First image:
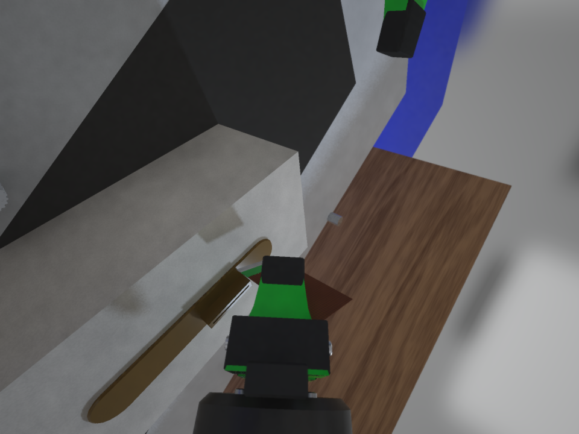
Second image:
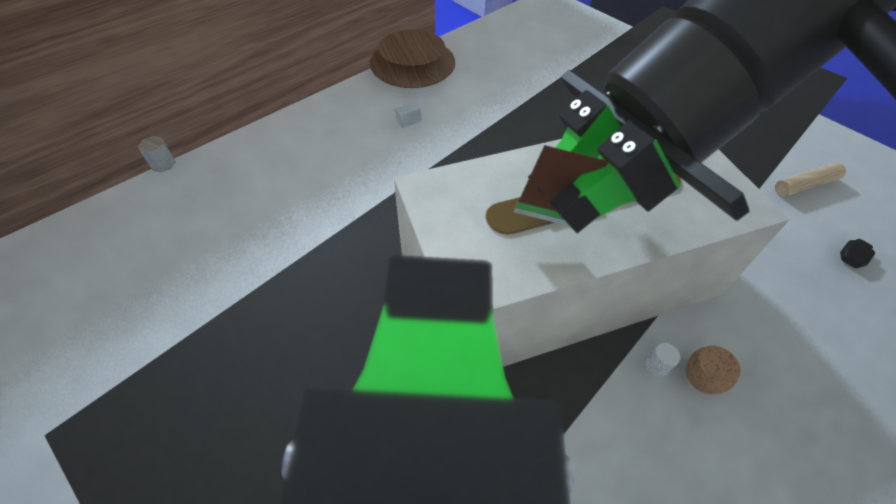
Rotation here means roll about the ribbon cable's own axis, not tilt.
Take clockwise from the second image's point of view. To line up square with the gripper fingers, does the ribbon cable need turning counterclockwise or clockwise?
counterclockwise
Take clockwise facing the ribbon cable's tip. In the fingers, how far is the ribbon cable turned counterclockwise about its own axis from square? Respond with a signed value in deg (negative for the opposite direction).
+30
